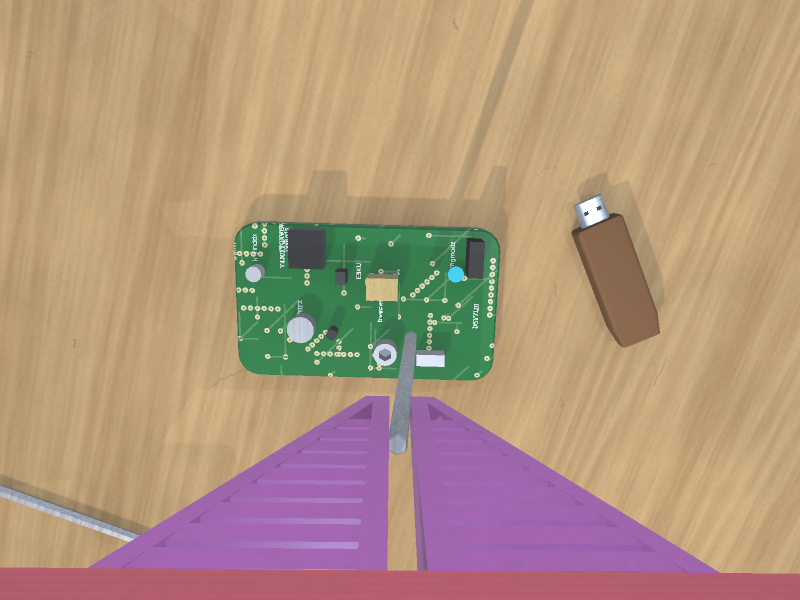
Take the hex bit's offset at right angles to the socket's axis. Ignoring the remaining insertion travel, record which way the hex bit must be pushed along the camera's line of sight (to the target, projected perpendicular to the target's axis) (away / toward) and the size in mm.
Away, 8 mm
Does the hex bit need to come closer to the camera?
No.
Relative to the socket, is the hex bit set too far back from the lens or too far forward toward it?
Too far forward toward the lens, 8 mm.
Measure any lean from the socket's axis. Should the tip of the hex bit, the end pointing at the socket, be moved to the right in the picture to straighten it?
No
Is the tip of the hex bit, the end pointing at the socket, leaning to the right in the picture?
Yes
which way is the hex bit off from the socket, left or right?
right
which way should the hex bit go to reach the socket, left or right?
left
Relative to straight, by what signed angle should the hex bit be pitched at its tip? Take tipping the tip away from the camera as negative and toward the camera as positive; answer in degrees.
+2°
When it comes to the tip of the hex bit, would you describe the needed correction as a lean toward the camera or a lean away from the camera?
Toward
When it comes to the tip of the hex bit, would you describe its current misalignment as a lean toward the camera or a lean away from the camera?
Away
